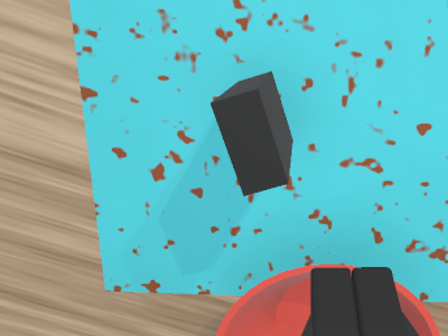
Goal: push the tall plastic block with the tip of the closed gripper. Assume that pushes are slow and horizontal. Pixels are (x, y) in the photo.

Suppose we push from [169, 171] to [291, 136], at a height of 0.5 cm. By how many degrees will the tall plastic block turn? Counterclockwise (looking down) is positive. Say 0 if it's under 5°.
58
